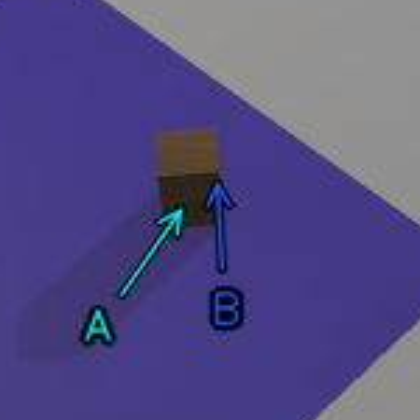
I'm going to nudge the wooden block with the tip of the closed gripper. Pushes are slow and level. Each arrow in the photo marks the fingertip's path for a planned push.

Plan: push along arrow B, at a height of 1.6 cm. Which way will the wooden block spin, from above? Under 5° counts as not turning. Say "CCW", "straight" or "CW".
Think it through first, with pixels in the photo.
The push goes from (222, 269) to (217, 184).
In the photo, it goes mostly up.
The center of mass is at (190, 178).
The push's line passes right of the center of mass.
Pushing up, right of the center of mass, turns it counterclockwise.
Answer: CCW
